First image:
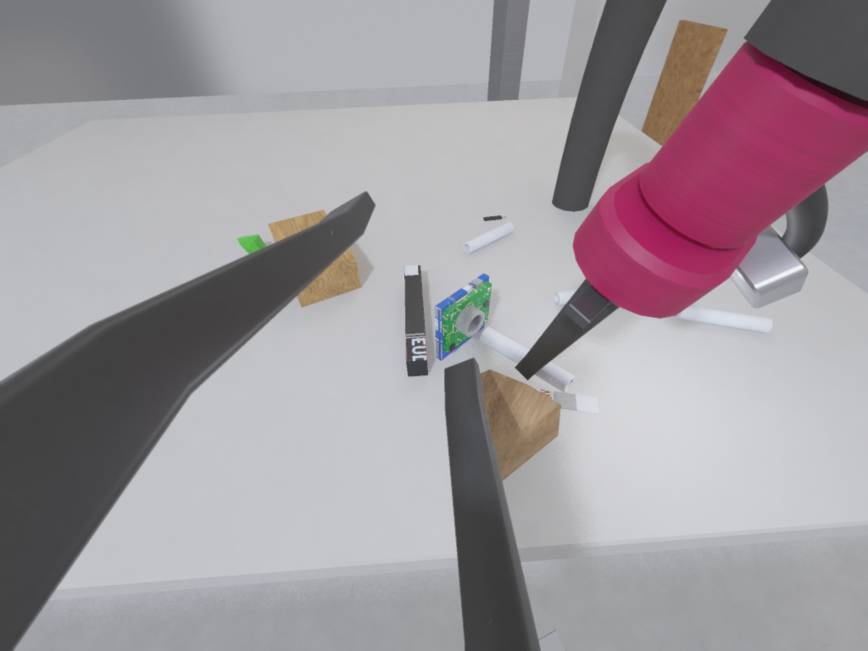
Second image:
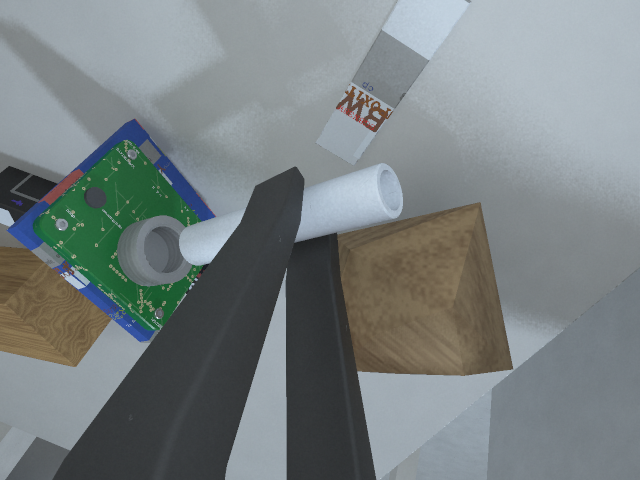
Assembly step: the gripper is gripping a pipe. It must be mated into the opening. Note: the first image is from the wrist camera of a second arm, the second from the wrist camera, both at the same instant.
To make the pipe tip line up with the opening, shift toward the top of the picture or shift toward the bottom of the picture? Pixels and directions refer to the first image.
up
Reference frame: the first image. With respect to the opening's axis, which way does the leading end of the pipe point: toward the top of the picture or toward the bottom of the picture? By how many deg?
down, 2°
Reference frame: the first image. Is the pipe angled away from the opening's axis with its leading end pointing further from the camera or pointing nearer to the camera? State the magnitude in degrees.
nearer, 2°
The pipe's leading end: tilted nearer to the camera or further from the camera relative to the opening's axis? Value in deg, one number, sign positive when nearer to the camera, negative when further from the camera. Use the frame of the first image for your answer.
2
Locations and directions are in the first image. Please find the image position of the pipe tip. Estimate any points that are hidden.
[485, 334]
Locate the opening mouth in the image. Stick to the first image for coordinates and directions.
[475, 324]
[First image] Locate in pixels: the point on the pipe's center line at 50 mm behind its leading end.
[537, 365]
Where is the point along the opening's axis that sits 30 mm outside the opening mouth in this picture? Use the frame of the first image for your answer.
[503, 342]
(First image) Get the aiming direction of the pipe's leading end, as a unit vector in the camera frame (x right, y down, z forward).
[-0.73, -0.47, 0.49]
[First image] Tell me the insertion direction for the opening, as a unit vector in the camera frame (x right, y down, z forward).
[-0.70, -0.49, 0.52]
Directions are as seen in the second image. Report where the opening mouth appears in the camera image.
[167, 249]
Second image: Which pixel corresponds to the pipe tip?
[196, 245]
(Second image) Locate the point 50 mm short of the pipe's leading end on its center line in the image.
[306, 213]
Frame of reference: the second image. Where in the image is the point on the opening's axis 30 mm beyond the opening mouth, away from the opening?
[225, 236]
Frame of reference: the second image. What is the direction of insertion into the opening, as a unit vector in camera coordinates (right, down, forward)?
[-0.82, 0.15, 0.55]
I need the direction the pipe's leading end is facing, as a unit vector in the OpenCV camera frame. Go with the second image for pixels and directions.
[-0.80, 0.19, 0.57]
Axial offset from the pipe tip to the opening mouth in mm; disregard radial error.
13.0 mm
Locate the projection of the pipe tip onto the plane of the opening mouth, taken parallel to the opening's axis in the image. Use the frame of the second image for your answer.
[172, 250]
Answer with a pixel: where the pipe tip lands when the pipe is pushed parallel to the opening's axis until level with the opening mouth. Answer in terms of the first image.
[473, 326]
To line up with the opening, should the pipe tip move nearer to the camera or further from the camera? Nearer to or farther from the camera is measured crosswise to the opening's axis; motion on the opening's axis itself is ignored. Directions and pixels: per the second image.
nearer
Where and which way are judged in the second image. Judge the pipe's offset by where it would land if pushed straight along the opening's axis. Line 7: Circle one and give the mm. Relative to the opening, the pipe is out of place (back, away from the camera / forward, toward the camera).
Back, away from the camera, 2.2 mm
